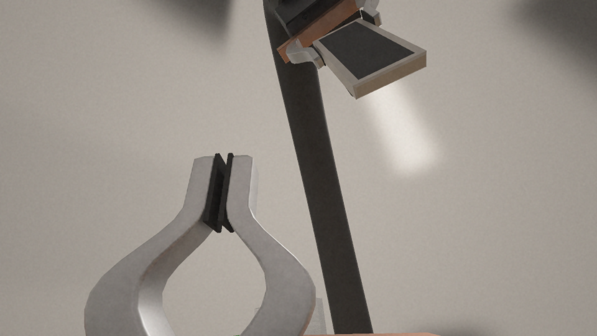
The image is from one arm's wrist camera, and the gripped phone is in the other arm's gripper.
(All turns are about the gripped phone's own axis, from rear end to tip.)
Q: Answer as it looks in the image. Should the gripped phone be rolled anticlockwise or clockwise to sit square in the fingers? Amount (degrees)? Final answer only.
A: Anticlockwise, 9.1°
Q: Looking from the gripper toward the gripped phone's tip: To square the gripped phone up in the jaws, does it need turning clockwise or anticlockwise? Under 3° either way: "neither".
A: Clockwise
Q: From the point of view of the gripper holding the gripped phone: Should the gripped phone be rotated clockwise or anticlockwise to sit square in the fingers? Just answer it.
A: Clockwise
